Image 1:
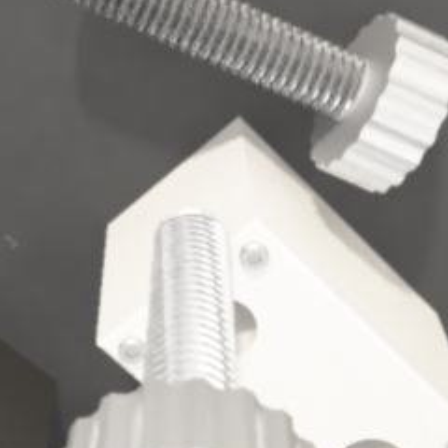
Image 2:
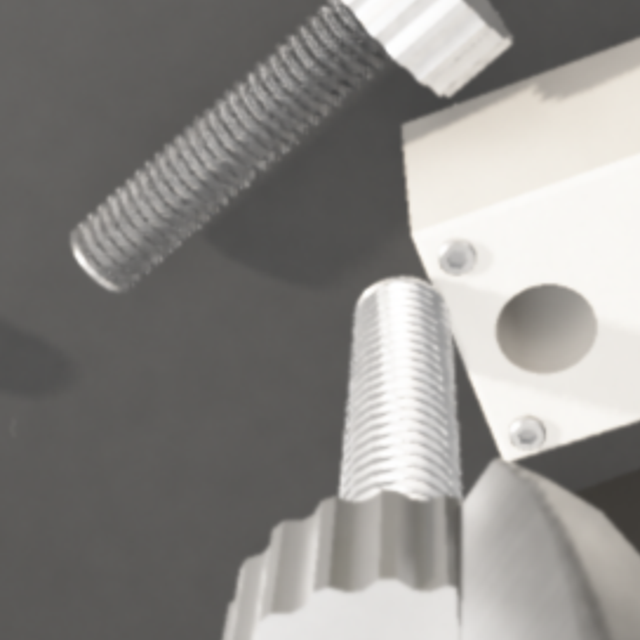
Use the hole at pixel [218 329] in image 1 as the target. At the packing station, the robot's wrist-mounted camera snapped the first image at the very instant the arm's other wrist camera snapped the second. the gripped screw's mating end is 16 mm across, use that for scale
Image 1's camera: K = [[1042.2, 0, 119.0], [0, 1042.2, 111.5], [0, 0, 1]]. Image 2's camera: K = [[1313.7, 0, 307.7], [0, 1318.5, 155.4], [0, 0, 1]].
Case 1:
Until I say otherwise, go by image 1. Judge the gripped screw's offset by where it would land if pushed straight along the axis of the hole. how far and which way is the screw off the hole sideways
4.4 mm left

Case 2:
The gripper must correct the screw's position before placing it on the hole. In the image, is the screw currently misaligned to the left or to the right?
To the left

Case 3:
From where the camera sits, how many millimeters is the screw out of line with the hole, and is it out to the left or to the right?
4.4 mm, to the left

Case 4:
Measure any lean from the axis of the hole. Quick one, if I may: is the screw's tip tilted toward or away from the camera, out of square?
Away

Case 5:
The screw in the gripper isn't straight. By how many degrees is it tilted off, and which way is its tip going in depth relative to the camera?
2°, tip away from the camera

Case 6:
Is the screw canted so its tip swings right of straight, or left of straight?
Right

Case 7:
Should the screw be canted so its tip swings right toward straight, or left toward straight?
Left

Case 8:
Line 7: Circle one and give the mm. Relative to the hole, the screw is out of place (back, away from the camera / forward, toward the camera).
Forward, toward the camera, 23.3 mm

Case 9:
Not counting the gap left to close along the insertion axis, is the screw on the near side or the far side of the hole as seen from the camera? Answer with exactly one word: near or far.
near
